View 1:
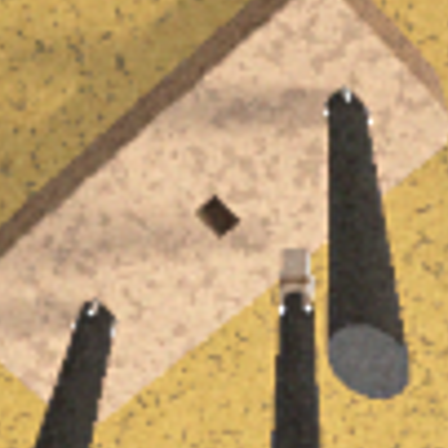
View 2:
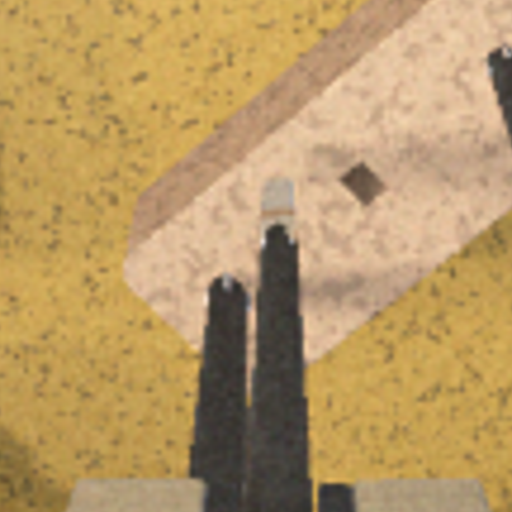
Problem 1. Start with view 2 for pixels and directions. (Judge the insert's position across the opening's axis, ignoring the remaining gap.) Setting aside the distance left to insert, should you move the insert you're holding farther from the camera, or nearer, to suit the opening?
Farther
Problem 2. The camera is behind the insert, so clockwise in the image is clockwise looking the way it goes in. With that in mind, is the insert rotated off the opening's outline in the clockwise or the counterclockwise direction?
It's rotated off in the clockwise direction.
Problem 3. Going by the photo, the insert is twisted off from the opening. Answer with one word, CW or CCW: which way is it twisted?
CW
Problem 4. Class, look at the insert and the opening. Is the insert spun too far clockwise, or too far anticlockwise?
clockwise
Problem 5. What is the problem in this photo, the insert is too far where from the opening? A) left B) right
A
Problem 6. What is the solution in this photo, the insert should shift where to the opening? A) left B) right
B
